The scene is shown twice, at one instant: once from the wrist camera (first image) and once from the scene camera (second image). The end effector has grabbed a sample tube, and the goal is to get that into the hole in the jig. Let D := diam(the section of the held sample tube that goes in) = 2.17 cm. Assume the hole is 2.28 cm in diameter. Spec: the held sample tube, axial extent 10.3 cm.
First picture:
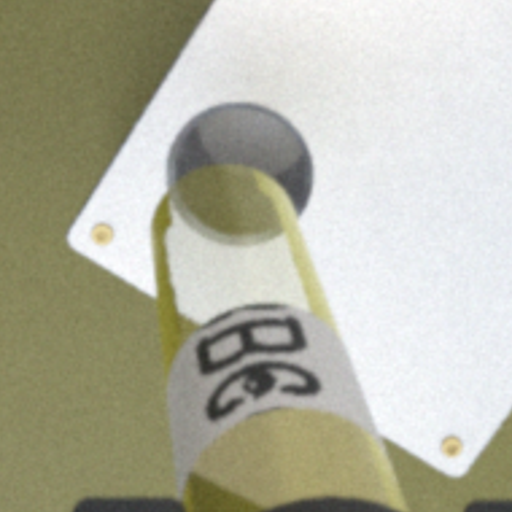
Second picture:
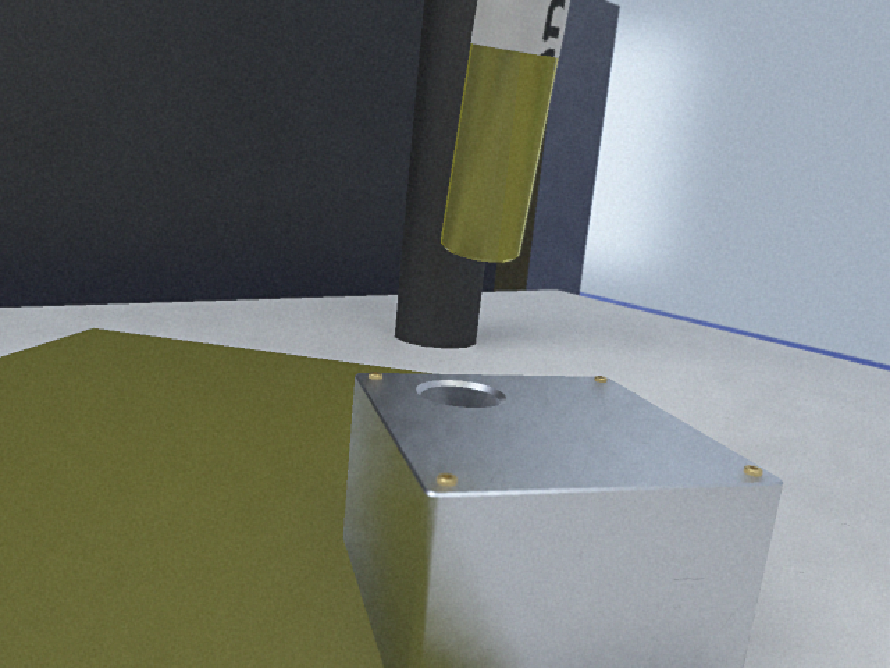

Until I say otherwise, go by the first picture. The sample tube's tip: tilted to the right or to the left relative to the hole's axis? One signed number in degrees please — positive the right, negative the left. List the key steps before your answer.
Tip at (223, 231)
50 mm back along its center line: (260, 385)
If it were straight, that would be at (190, 346)
The difference has a component of 68.6 px to the right
At about 8.66 px/mm, that's 68.6 / 8.66 = 7.9 mm
Its back end leans asin(7.9 / 50) = 9° that way, so its tip points to the left
=> -9
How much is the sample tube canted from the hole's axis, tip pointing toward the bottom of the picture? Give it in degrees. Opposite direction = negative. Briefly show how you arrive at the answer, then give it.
Tip at (223, 231)
50 mm back along its center line: (260, 385)
If it were straight, that would be at (190, 346)
The difference has a component of 42.3 px toward the bottom of the picture
At about 8.16 px/mm, that's 42.3 / 8.16 = 5.2 mm
Its back end leans asin(5.2 / 50) = 6° that way, so its tip points toward the top of the picture
=> -6
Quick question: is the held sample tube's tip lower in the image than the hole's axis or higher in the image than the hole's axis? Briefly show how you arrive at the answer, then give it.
Tip at (223, 231), hole at (239, 175)
Gap along the axis ≈ 40.5 mm
Pushed straight in, it lands at (241, 170)
Its miss has a component of 4.9 px toward the top of the picture
Scale that way ≈ 5.65 px/mm
Offset = 4.9 / 5.65 = 0.9 mm
=> higher
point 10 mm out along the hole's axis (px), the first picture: (235, 188)
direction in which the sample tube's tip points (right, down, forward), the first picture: [-0.18, -0.35, 0.92]
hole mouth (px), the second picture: (461, 393)
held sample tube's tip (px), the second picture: (479, 250)
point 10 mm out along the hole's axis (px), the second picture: (464, 359)
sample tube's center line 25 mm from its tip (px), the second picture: (495, 157)
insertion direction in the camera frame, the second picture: [-0.10, 0.97, 0.22]
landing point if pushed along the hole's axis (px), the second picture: (463, 392)
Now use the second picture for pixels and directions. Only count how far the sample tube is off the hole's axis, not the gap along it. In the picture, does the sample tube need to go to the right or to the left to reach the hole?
It needs to go to the left.
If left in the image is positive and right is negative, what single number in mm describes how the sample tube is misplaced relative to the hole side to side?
-0.8 mm
